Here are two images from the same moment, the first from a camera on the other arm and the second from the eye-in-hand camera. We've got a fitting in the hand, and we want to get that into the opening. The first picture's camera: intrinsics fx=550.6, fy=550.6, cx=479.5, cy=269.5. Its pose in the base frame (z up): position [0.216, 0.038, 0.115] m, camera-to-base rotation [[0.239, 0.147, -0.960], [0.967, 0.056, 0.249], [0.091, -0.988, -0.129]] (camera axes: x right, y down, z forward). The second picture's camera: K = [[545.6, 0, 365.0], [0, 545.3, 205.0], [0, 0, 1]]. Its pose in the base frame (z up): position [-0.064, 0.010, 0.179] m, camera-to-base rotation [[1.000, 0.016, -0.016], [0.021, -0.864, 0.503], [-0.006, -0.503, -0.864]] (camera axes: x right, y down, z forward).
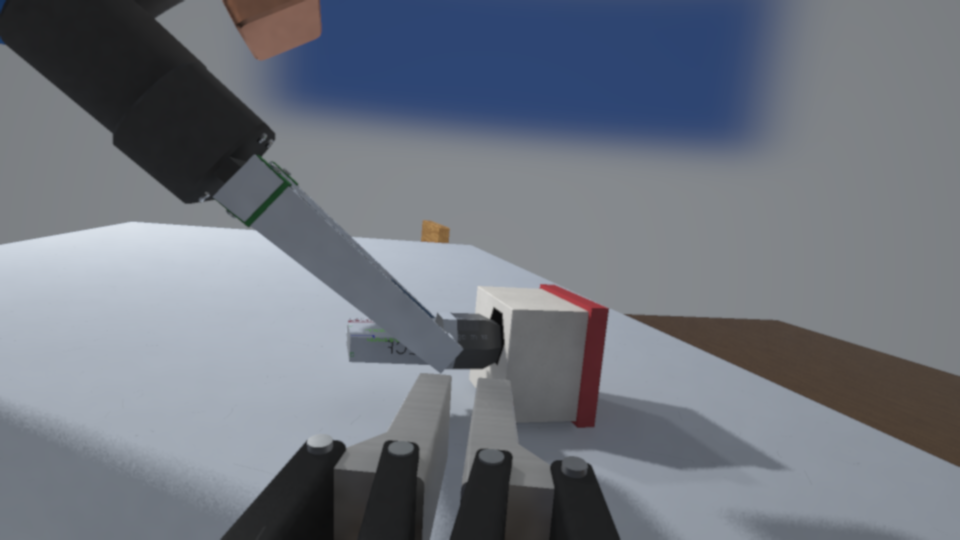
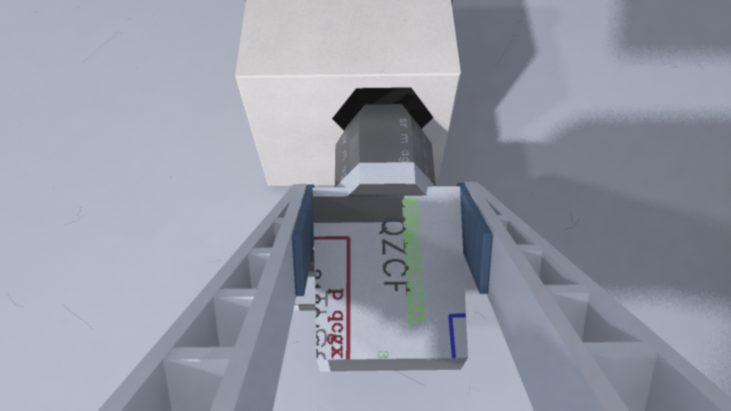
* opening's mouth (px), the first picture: (495, 335)
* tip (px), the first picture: (494, 341)
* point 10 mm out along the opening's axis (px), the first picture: (477, 335)
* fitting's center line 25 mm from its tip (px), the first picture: (449, 340)
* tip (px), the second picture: (382, 124)
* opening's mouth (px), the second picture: (382, 118)
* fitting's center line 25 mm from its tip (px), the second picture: (385, 190)
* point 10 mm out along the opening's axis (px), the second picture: (383, 143)
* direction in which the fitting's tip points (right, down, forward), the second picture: [-0.01, -0.86, 0.50]
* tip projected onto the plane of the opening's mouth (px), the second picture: (382, 124)
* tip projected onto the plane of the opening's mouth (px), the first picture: (495, 341)
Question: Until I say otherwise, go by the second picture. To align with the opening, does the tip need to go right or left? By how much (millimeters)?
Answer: 0.0 mm
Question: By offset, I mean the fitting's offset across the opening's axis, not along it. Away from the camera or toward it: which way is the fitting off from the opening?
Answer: away
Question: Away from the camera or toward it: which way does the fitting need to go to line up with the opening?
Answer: toward
